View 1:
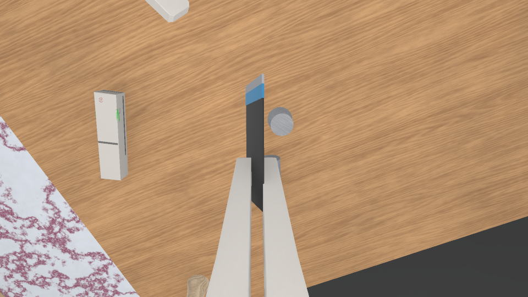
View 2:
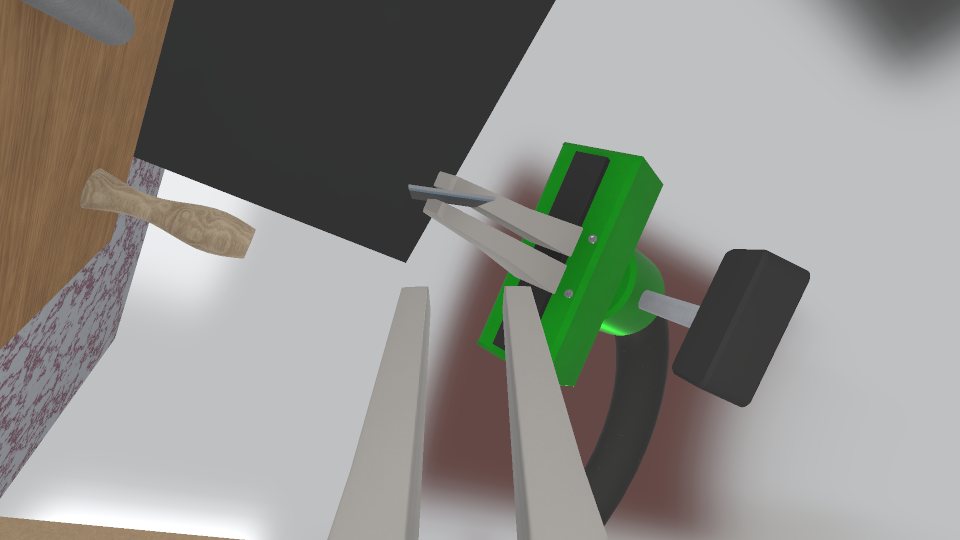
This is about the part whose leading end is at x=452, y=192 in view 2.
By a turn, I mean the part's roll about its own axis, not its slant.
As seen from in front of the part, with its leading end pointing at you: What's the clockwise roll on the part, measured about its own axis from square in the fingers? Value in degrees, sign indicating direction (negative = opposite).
-16
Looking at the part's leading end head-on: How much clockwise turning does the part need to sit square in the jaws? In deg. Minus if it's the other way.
16
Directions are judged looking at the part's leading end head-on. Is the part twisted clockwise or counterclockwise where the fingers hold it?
counterclockwise
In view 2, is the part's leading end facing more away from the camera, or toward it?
toward
